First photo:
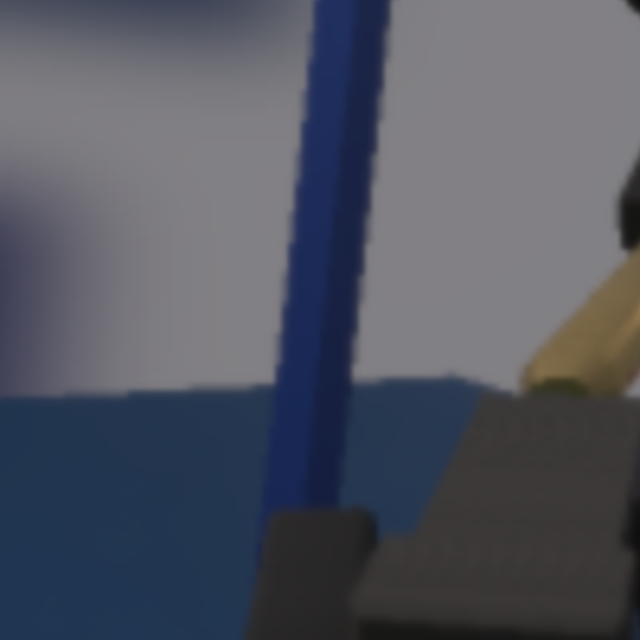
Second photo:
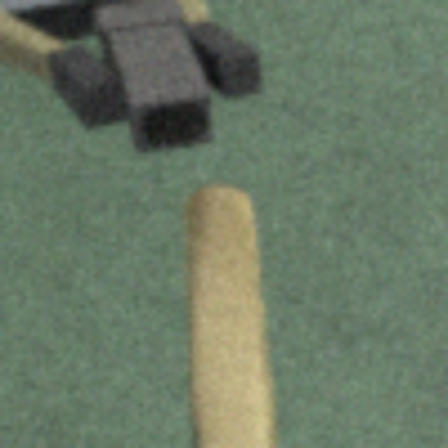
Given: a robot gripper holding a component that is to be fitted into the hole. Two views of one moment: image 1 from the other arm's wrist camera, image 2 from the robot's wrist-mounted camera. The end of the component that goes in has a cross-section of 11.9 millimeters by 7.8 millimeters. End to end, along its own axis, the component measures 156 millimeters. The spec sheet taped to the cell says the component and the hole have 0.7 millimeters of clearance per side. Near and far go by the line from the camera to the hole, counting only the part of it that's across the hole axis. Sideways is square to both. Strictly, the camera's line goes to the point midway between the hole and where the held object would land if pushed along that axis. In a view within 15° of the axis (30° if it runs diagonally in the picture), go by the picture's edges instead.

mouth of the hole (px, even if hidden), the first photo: (566, 451)
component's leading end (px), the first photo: (559, 398)
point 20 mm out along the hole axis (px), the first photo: (588, 382)
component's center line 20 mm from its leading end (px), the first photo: (606, 342)
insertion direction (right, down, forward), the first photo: [-0.22, 0.15, -0.96]
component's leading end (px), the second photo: (217, 196)
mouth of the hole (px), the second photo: (174, 124)
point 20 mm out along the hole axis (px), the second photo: (192, 174)
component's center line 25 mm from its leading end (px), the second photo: (222, 276)
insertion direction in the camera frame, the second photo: [-0.14, -0.49, 0.86]
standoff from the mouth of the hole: 2.4 cm
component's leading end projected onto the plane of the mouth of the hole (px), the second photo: (192, 135)
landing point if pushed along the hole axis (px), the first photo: (530, 481)
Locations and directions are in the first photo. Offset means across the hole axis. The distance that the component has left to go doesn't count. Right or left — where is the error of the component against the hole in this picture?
Left
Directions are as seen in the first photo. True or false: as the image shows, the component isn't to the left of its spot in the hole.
False
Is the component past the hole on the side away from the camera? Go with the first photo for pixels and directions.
Yes
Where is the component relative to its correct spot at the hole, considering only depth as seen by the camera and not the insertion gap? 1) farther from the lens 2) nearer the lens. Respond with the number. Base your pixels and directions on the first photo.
1
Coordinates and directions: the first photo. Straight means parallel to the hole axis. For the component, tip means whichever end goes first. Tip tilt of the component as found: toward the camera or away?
As found, the tip is tilted 4° away from the camera.
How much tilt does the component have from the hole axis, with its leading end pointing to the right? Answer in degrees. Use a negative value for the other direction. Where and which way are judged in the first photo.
-9
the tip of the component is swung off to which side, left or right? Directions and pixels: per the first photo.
left
